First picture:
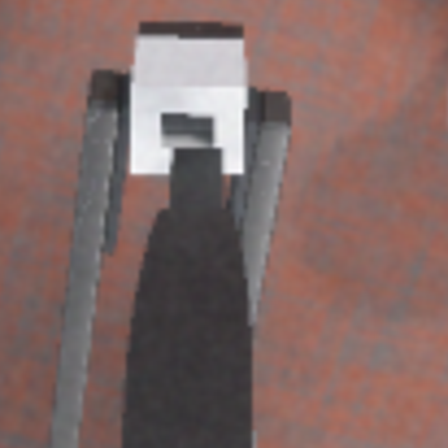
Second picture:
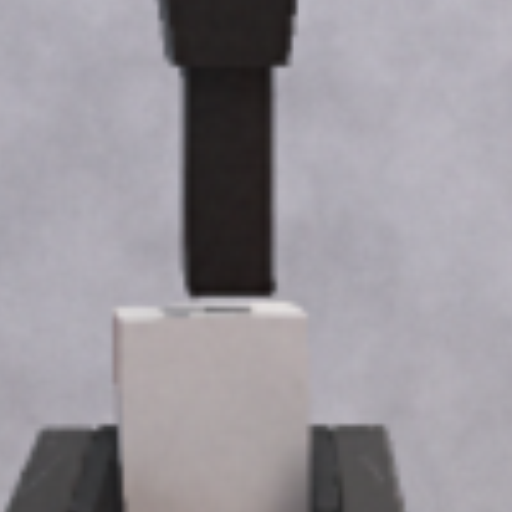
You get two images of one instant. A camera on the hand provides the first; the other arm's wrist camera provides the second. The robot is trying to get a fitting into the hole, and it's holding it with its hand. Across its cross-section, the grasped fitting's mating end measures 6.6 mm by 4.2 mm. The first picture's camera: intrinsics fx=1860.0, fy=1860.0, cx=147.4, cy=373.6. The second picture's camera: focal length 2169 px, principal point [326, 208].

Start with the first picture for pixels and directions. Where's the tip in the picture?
[198, 161]

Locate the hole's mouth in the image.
[187, 130]

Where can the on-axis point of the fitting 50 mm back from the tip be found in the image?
[190, 390]

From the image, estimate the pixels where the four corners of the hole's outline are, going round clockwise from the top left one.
[160, 113], [215, 114], [214, 147], [160, 147]

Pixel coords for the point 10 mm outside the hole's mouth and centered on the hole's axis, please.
[185, 161]

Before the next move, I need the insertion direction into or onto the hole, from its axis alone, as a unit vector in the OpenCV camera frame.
[0.04, -0.48, 0.87]

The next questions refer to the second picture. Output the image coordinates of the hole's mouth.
[207, 310]

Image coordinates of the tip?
[228, 292]

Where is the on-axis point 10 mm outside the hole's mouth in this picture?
[204, 182]

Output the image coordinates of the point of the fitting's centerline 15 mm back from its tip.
[226, 97]

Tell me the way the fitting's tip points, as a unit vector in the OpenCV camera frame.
[0.00, 0.99, 0.14]

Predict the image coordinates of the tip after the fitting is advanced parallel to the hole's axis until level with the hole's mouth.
[229, 313]

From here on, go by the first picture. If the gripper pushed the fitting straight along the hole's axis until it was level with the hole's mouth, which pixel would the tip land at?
[198, 156]

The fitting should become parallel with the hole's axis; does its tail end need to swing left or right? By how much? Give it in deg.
0 degrees

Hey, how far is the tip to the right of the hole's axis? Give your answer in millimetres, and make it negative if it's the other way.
+1.5

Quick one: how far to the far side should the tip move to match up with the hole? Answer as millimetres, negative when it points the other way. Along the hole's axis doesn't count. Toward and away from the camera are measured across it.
-3.4

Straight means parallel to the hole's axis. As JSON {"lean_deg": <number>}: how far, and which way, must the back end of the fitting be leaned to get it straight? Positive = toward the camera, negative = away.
{"lean_deg": 6}

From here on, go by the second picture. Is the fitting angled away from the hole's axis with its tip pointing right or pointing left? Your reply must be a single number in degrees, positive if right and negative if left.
-1
